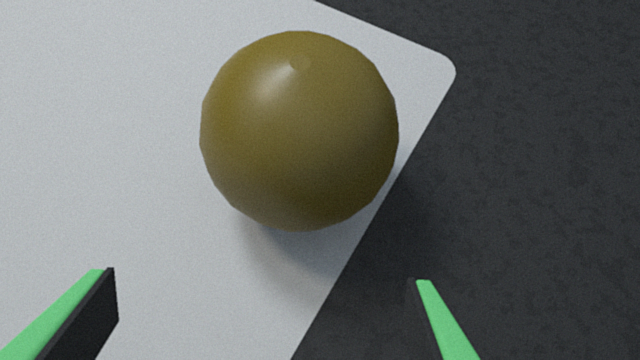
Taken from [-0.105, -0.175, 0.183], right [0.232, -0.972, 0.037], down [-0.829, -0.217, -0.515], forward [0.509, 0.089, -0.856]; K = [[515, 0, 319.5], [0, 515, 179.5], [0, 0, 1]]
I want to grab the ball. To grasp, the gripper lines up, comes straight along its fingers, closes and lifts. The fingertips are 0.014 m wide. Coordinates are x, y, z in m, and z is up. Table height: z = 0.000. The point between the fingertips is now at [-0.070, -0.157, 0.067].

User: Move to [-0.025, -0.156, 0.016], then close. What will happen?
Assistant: A finger catches its edge, and pushes it aside.
